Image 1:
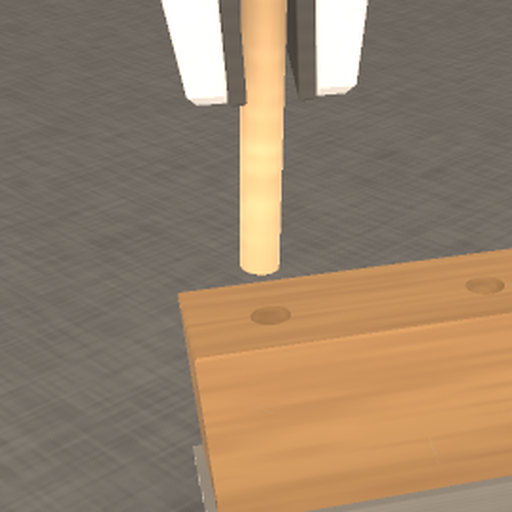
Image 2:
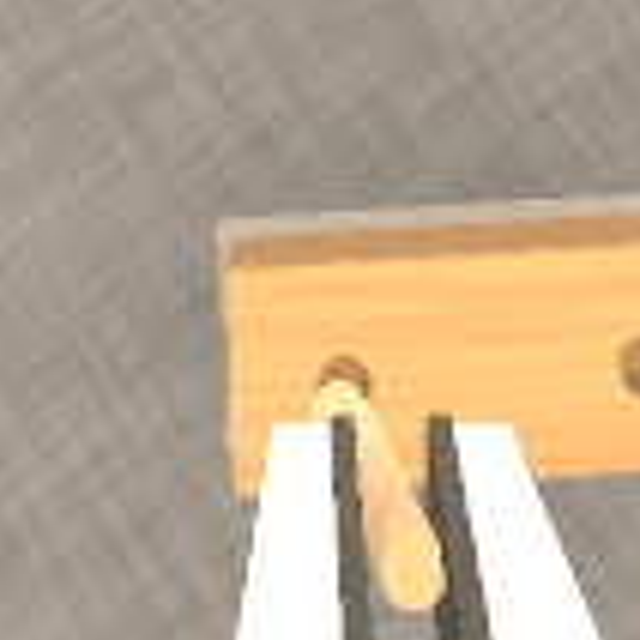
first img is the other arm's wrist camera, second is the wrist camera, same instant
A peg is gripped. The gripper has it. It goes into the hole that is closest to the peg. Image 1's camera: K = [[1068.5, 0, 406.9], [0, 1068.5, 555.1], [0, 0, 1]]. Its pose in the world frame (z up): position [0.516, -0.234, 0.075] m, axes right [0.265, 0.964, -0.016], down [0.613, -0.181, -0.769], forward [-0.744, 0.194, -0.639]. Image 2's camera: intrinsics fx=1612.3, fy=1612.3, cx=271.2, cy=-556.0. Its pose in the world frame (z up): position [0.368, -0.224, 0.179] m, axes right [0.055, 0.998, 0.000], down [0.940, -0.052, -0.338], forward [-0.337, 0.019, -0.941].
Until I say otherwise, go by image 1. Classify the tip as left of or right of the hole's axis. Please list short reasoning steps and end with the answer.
Tip at [259, 264], hole at [270, 315]
Gap along the axis ≈ 6.8 mm
Pushed straight in, it lands at [265, 318]
Its miss has a component of 5.7 px left
Scale that way ≈ 8.36 px/mm
Offset = 5.7 / 8.36 = 0.7 mm
Final answer: left

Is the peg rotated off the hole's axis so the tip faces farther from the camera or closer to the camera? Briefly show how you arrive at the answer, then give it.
If it were straight, the peg would be seen about 66° from end-on
It's seen about 61° from end-on
Its tail end leans 66 - 61 = 5° closer to the camera, so its tip points farther from the camera
Final answer: farther

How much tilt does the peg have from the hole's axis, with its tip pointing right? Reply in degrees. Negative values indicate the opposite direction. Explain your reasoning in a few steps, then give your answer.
Tip at [259, 264]
20 mm back along its center line: [262, 88]
If it were straight, that would be at [239, 83]
The difference has a component of 22.3 px right
At about 9.71 px/mm, that's 22.3 / 9.71 = 2.3 mm
Its tail end leans asin(2.3 / 20) = 7° that way, so its tip points left
Final answer: -7
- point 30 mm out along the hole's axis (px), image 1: [242, 48]
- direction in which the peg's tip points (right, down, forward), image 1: [-0.11, 0.72, 0.68]
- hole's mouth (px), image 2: [344, 385]
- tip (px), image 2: [339, 410]
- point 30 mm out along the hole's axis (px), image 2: [361, 473]
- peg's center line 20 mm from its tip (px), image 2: [380, 497]
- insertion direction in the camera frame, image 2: [0.00, 0.34, 0.94]
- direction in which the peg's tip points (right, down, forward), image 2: [-0.11, 0.25, 0.96]
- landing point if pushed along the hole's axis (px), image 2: [336, 392]

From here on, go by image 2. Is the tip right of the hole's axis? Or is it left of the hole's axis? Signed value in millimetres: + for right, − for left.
-0.7
